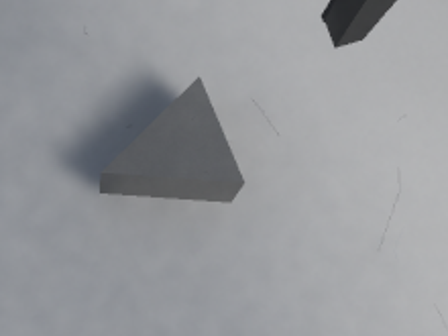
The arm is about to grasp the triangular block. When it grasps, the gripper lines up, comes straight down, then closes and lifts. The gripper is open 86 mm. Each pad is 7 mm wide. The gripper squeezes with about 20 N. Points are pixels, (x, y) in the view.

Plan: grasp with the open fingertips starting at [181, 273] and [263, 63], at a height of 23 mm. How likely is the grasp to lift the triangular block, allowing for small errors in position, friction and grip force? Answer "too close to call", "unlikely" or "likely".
too close to call
